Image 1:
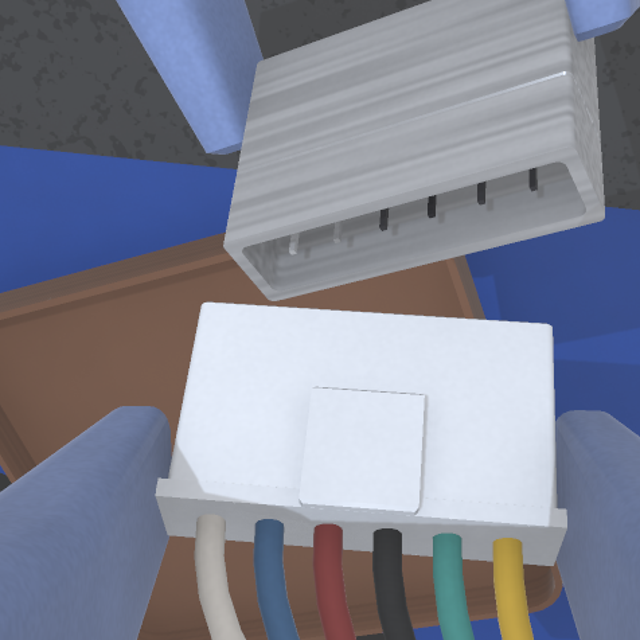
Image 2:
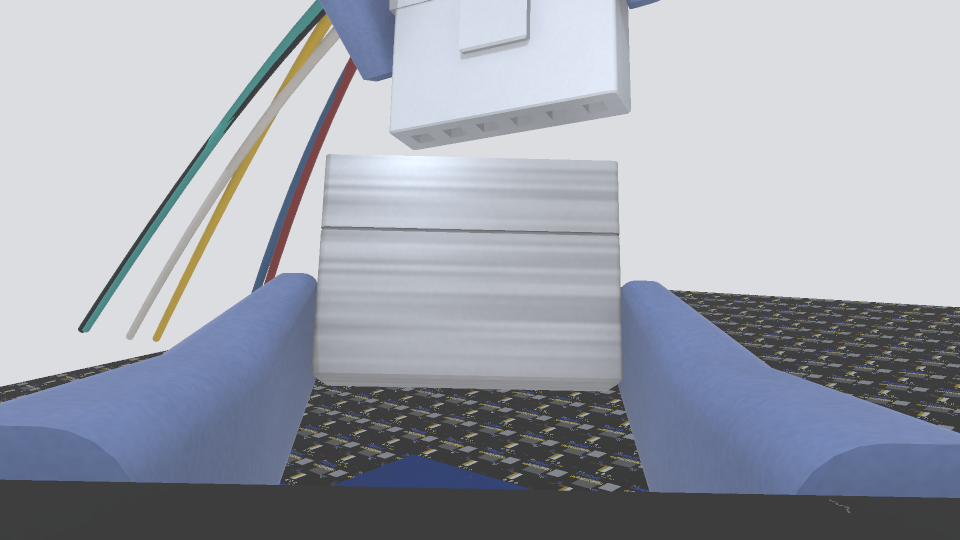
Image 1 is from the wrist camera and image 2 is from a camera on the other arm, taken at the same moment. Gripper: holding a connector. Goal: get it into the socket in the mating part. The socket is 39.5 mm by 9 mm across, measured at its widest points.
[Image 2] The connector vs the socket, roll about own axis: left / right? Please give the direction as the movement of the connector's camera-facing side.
left
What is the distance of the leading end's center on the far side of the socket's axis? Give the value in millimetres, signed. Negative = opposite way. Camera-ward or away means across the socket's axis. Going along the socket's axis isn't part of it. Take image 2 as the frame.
+4.3
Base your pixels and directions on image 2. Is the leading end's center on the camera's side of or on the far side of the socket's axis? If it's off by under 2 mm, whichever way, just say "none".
far side
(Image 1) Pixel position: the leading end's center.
(374, 333)
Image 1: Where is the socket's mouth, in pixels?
(406, 232)
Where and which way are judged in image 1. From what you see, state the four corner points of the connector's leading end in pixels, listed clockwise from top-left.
(200, 299), (553, 322), (542, 365), (208, 343)
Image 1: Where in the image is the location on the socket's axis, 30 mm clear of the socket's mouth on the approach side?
(390, 462)
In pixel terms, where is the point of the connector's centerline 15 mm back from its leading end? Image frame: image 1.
(364, 447)
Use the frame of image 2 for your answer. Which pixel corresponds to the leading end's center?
(505, 123)
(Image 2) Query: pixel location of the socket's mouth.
(471, 172)
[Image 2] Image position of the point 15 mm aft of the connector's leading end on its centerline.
(506, 39)
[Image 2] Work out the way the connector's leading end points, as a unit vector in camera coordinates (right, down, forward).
[-0.02, 0.97, -0.25]
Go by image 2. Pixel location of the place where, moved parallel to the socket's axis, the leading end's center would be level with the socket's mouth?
(505, 182)
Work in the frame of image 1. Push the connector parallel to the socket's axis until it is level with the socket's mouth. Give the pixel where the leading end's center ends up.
(380, 264)
